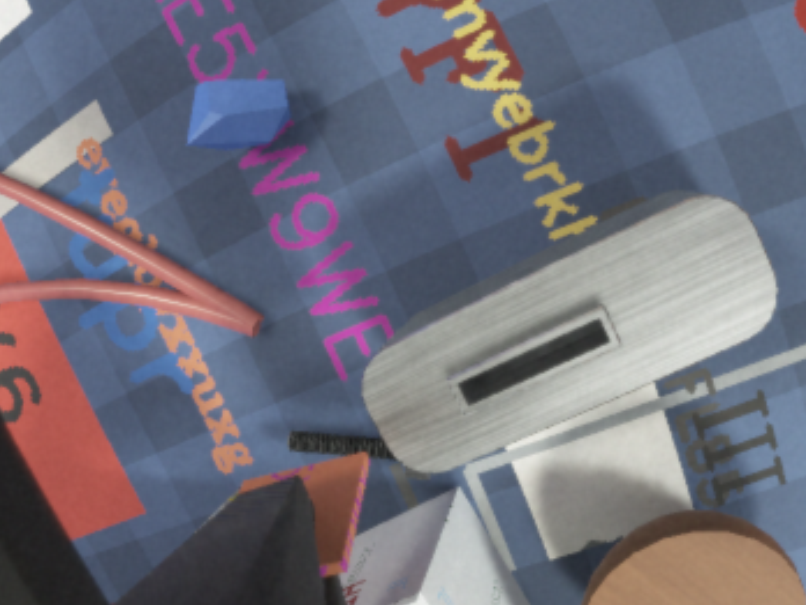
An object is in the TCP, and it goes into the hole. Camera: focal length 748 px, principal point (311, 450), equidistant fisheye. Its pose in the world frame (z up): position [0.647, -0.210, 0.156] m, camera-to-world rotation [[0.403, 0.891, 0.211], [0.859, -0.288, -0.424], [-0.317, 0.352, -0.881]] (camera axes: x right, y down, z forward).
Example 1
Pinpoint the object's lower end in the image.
(305, 470)
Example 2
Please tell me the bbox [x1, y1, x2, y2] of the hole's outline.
[456, 317, 611, 406]
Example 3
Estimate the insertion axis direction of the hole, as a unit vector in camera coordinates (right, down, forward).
[0.32, -0.35, 0.88]
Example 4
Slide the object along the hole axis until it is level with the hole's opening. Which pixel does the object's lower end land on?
(308, 467)
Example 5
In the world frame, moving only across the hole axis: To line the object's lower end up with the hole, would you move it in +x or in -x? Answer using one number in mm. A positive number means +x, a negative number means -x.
-5
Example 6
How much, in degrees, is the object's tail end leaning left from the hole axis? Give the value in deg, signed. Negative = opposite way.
-9
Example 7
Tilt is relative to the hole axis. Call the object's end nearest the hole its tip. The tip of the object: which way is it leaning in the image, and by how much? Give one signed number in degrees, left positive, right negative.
9°
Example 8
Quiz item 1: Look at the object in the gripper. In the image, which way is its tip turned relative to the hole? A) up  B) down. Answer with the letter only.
A
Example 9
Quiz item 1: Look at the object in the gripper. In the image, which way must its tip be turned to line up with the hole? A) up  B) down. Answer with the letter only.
B
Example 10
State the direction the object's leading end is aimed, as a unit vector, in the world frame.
[-0.18, -0.08, -0.98]
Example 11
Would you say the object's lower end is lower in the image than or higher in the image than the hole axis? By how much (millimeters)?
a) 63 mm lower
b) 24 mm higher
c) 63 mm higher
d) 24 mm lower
d
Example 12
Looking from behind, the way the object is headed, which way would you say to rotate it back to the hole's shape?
Counterclockwise.
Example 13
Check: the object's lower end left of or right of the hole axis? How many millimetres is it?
Left, 39 mm
